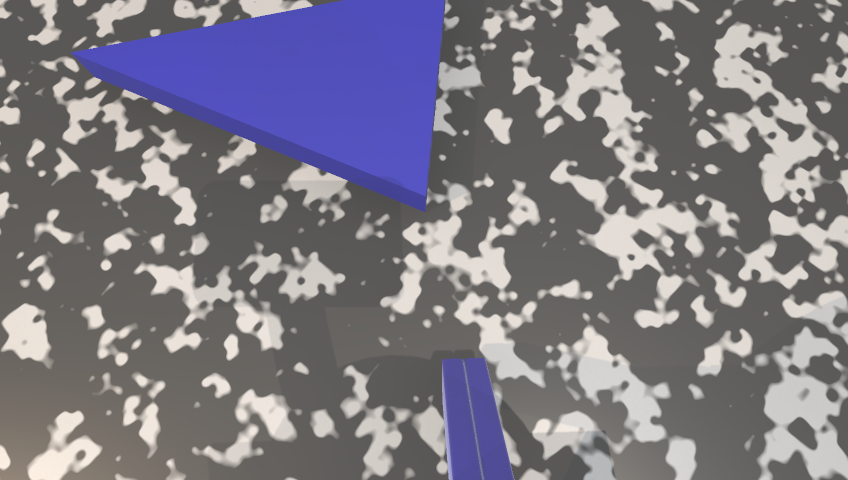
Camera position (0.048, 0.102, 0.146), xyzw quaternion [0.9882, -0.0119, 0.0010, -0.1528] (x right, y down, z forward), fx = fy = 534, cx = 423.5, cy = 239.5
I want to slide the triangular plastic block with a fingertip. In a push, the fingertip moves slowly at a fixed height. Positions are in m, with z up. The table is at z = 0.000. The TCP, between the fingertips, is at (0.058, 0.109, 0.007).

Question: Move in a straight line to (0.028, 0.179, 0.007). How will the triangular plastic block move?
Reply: It slides, and turns counterclockwise by about 15° (seen from above).

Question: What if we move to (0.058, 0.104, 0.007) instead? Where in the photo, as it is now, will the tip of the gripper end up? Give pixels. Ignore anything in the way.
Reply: (464, 398)

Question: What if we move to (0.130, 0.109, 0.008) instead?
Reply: (750, 373)

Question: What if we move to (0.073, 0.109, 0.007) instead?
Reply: (521, 379)

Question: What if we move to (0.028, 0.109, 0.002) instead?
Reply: (345, 384)
